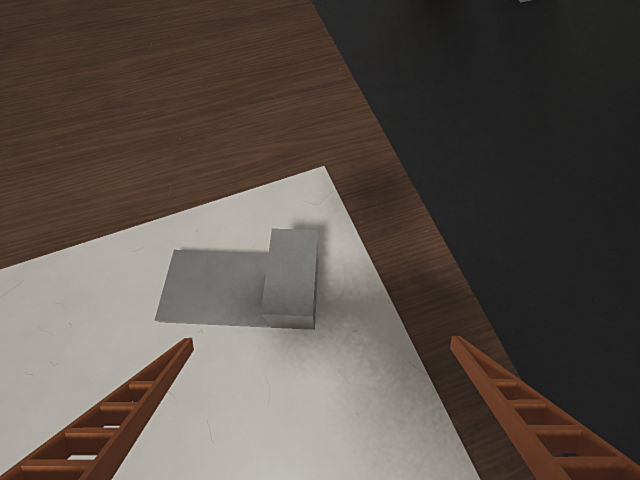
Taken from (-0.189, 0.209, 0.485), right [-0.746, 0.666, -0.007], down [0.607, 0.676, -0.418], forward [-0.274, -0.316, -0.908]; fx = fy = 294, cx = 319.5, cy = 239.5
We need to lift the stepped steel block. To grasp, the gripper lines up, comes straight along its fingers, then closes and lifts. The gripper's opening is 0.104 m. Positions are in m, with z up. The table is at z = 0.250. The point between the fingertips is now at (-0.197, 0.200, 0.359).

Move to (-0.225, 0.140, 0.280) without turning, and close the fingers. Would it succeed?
Yes.

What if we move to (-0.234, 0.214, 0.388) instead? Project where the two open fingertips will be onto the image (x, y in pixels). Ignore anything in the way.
(275, 288) and (586, 286)

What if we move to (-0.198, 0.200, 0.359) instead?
(196, 341) and (453, 339)

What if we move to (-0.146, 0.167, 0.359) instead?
(36, 367) and (301, 365)

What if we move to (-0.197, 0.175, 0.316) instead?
(199, 315) and (384, 314)
